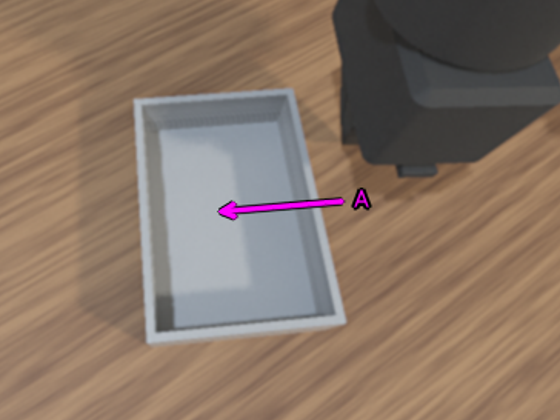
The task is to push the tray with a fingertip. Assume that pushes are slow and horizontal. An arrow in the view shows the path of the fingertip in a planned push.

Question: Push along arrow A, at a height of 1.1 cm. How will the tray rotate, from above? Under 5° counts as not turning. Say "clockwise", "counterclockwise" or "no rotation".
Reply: no rotation
